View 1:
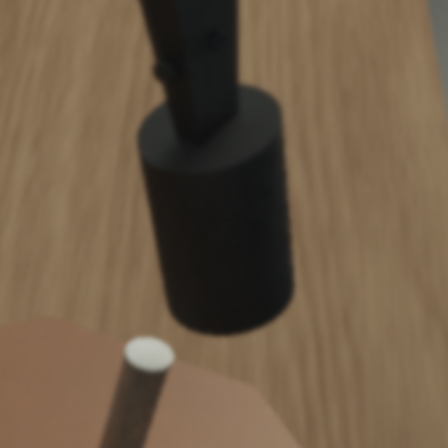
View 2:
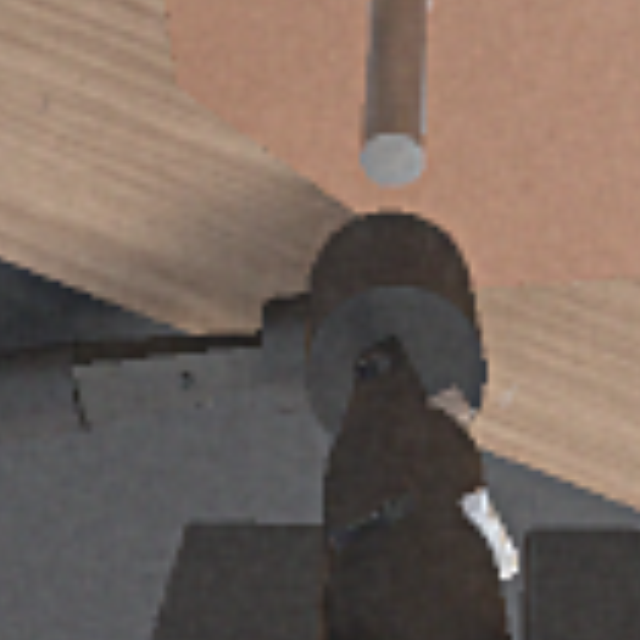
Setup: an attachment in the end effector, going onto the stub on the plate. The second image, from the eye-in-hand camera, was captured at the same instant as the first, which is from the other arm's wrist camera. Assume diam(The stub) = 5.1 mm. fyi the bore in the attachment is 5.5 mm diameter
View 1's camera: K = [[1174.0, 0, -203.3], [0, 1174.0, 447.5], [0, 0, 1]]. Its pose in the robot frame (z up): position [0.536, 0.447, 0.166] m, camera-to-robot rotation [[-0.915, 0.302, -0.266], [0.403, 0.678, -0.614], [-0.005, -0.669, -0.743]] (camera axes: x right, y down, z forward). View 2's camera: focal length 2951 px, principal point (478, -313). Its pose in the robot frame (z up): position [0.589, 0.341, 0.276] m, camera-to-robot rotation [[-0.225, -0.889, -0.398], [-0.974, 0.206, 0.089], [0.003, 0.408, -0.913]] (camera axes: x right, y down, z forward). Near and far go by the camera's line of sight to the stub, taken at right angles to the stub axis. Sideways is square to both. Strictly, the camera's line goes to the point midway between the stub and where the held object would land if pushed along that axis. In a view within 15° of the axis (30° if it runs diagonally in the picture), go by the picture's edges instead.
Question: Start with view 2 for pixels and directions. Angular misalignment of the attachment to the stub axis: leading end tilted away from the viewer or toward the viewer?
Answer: Away

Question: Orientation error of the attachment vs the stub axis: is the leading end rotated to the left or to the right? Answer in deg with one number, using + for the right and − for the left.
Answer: -2

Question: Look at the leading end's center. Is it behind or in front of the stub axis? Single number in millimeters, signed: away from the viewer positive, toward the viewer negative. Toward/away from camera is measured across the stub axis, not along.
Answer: 7

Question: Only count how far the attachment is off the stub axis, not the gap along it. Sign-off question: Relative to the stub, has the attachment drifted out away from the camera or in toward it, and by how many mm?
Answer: Out away from the camera, 7 mm
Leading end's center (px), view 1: (229, 294)
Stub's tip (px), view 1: (149, 353)
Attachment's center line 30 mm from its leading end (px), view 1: (197, 51)
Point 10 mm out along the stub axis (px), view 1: (170, 282)
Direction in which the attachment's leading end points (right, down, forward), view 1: [0.35, 0.61, 0.71]
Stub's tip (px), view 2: (392, 160)
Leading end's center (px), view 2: (389, 290)
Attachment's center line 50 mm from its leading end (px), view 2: (406, 512)
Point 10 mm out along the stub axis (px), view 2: (389, 232)
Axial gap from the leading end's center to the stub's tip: 7 mm
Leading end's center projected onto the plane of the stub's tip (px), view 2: (391, 235)
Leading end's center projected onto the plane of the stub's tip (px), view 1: (211, 345)

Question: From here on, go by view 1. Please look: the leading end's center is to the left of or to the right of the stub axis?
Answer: Right
